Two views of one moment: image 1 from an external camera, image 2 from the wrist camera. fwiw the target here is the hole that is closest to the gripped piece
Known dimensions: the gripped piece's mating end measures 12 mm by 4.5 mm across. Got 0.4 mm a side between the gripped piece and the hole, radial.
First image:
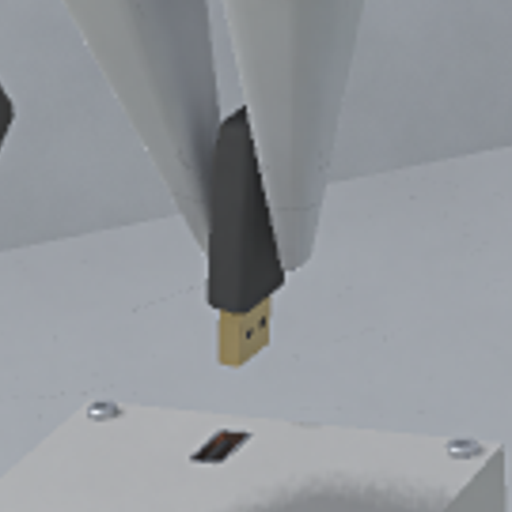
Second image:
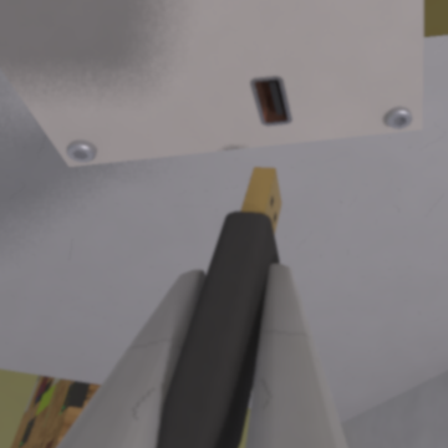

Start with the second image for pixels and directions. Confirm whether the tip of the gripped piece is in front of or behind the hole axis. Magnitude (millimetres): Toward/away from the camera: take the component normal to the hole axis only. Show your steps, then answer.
The second image: leading end at (268, 185), hole at (271, 102)
The first image: leading end at (243, 353), hole at (220, 446)
Let g be the gap along the axis, d the offset away from the second image's camera, and s the offset to the right in the second image
s ≈ 0.9 mm
In the second image it looks 17.1 mm out along the axis: 0.69 g + 0.72 d = 17.1
In the first image it looks 16.5 mm out along the axis: 0.92 g + 0.31 d + 0.26 s = 16.5
Solving: g = 14.3 mm, d = 10.1 mm
Answer: Behind, 10.1 mm

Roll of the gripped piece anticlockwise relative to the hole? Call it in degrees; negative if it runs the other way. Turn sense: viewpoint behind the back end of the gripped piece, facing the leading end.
-4

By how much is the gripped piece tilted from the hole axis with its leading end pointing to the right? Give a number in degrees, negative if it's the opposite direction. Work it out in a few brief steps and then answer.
Leading end at (268, 185)
30 mm back along its center line: (227, 340)
If it were straight, that would be at (254, 340)
The difference has a component of 27.9 px to the left
At about 6.48 px/mm, that's 27.9 / 6.48 = 4.3 mm
Its back end leans asin(4.3 / 30) = 8° that way, so its leading end points to the right
Answer: 8
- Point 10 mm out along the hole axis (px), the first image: (215, 396)
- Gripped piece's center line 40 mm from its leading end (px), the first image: (252, 151)
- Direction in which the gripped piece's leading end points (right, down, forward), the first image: [-0.08, 0.87, 0.48]
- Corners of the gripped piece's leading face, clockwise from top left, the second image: (253, 165), (276, 166), (282, 203), (261, 202)
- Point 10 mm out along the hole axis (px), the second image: (268, 136)
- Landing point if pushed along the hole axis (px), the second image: (273, 133)
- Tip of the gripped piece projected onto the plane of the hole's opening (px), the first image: (249, 426)

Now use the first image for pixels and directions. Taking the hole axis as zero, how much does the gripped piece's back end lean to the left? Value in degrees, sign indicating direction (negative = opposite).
-7

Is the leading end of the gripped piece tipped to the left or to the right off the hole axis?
Left

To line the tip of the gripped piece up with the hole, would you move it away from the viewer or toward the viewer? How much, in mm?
Toward, 8.0 mm

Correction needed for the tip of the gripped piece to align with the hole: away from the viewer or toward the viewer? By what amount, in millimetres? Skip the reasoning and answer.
Toward, 8.0 mm
